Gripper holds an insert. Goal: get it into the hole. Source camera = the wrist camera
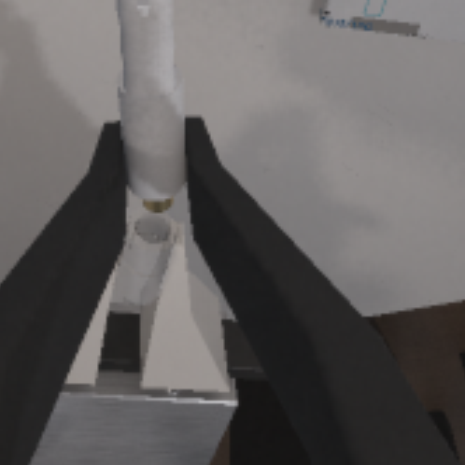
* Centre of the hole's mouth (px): (152, 228)
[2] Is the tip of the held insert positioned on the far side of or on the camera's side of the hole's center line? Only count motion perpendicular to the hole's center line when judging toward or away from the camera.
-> Camera's side
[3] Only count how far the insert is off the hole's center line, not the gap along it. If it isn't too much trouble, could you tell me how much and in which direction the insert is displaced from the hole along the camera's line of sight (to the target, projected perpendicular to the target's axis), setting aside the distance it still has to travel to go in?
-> 1.5 mm toward the camera
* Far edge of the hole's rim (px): (156, 214)
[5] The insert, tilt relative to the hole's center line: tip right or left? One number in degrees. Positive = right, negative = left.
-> 13
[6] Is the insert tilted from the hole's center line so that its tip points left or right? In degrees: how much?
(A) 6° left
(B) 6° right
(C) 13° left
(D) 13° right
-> D
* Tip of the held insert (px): (158, 200)
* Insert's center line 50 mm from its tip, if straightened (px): (202, 37)
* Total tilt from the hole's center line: 13°
